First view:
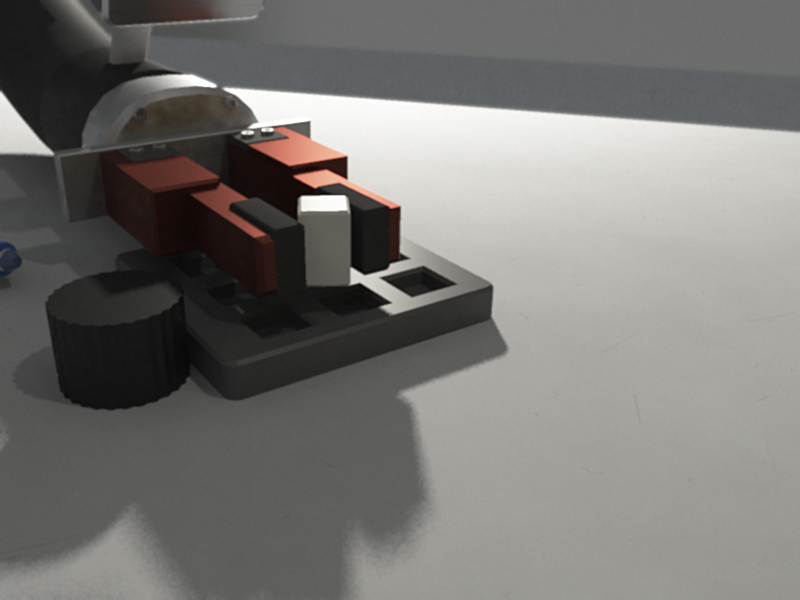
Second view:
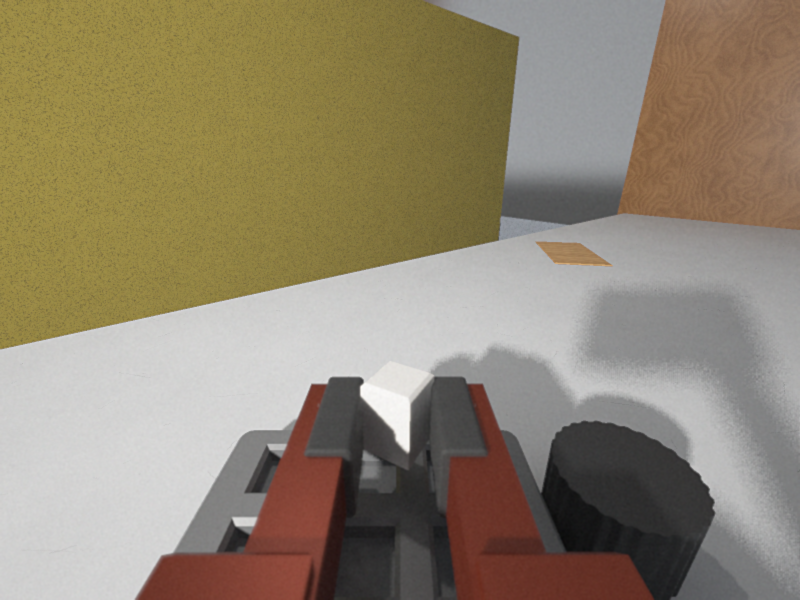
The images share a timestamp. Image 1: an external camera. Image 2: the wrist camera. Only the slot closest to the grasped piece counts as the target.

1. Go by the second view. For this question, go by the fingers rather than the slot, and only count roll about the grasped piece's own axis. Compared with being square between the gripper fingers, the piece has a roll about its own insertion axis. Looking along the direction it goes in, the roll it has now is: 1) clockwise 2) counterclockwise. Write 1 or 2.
1

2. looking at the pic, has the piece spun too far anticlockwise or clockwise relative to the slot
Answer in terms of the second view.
clockwise

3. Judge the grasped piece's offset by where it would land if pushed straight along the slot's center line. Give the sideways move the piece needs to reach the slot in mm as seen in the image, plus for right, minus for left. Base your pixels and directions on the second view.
-8 mm

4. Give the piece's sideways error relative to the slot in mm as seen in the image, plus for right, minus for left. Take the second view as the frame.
+8 mm

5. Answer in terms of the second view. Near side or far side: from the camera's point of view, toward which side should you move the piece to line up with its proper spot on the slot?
Far side

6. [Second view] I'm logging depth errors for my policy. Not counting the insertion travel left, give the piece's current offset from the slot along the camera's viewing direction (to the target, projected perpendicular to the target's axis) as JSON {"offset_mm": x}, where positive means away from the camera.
{"offset_mm": -1}
